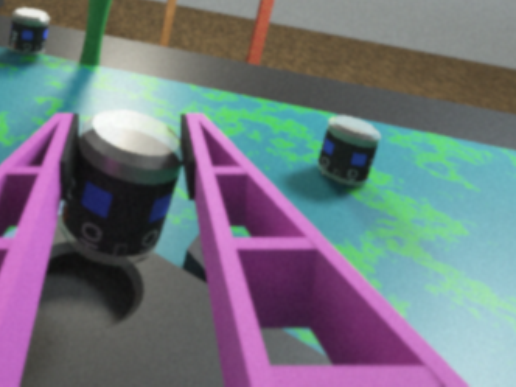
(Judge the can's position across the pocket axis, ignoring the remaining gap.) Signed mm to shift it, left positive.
3.1 mm

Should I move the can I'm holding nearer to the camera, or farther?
I should move it farther.

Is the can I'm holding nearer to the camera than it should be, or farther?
It's nearer than it should be.

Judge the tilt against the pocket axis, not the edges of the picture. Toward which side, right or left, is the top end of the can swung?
right

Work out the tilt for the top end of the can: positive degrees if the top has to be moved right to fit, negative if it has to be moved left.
-4°

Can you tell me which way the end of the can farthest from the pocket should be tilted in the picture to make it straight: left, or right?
Left
